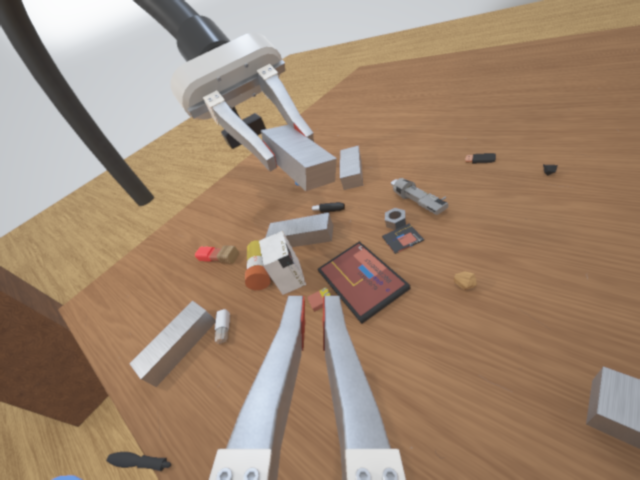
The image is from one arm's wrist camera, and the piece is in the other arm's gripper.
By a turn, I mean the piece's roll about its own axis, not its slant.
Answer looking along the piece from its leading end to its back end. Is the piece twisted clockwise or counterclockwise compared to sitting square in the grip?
clockwise
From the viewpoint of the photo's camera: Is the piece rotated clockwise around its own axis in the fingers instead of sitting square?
yes
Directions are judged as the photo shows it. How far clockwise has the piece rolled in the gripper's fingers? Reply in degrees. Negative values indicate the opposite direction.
16.4
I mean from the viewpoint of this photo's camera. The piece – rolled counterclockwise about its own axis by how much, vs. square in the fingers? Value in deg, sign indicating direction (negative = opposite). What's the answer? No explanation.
-16.4
